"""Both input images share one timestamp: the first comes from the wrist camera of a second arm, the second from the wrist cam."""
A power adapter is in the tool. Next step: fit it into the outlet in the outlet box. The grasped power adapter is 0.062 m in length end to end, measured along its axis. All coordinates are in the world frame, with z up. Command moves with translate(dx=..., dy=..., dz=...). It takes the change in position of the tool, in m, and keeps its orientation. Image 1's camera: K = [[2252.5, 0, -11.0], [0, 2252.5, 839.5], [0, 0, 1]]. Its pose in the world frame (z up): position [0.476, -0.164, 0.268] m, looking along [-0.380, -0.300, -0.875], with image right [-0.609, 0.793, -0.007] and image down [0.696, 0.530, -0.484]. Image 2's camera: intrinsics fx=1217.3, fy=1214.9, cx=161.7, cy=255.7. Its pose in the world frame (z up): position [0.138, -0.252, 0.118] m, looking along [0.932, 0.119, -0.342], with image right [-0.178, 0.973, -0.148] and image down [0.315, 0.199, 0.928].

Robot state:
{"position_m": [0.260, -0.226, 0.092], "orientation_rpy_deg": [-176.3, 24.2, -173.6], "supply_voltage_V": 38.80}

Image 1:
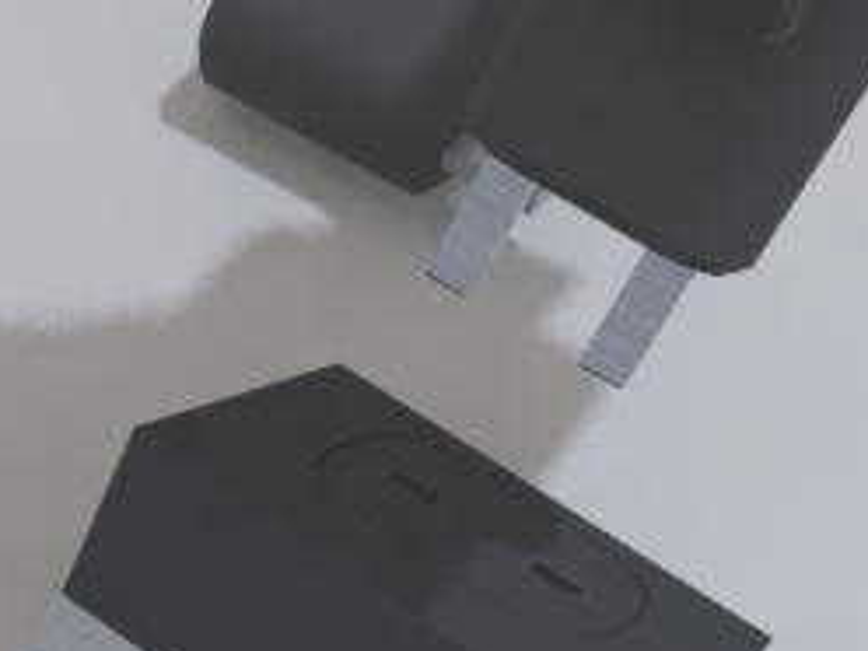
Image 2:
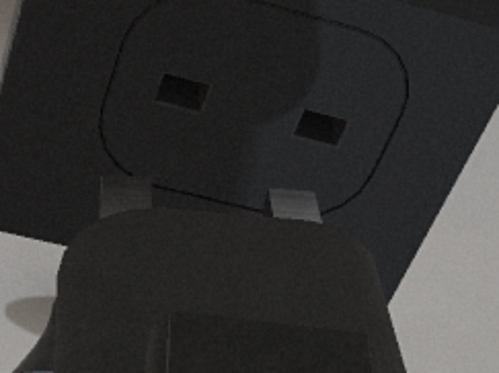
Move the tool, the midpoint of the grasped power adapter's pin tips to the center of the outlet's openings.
translate(dx=0.014, dy=0.007, dz=-0.021)
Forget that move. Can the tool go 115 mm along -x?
translate(dx=-0.115, dy=0.000, dz=0.000)
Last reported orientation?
[-176.3, 24.2, -173.6]
